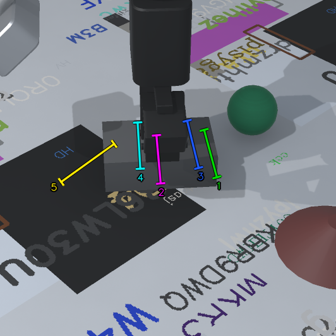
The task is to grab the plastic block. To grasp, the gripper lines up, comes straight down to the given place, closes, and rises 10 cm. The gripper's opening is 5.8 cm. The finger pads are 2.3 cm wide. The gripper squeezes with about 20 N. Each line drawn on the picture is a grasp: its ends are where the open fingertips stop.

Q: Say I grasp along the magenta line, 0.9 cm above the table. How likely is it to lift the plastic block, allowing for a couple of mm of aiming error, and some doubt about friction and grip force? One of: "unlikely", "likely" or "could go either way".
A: likely
